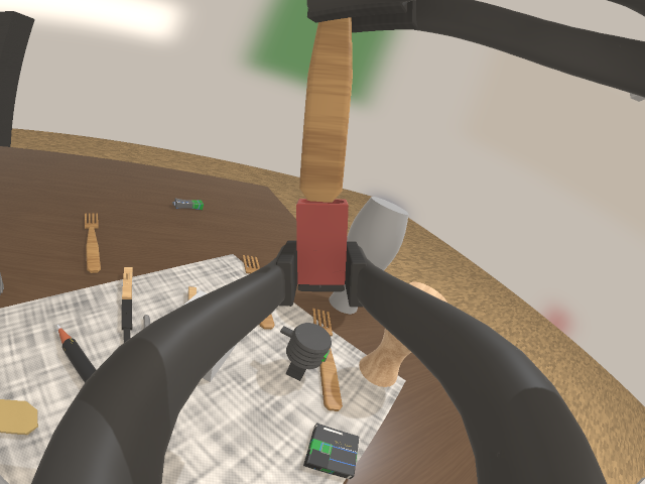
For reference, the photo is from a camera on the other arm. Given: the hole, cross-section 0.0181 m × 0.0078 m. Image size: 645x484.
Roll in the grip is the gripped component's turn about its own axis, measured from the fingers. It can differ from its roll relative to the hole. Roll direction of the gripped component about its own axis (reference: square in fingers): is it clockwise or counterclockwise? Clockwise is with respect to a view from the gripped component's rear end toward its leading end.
Counterclockwise
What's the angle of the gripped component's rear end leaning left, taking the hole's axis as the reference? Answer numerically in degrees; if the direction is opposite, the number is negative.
-4
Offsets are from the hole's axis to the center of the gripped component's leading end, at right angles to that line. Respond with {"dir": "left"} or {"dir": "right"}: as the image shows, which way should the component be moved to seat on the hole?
{"dir": "right"}
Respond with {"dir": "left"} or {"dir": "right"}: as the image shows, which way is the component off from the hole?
{"dir": "left"}
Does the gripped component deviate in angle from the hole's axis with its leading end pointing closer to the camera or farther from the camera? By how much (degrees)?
Farther, 1°
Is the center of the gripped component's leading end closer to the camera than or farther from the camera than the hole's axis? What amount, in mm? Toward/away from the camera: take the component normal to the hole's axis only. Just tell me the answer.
Closer, 15.8 mm
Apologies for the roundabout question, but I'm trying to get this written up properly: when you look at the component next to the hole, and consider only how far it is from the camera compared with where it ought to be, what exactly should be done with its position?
Move it farther from the camera
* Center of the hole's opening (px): (322, 201)
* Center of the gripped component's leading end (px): (319, 200)
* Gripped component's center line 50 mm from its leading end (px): (331, 59)
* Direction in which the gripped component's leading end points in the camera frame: [-0.08, 0.93, 0.35]
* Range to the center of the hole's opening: 11.6 cm
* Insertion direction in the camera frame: [-0.02, 0.94, 0.33]
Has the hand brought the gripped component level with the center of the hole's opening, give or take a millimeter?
No
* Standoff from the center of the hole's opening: 3.6 mm
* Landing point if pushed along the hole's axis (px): (319, 210)
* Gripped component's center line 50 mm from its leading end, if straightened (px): (322, 59)
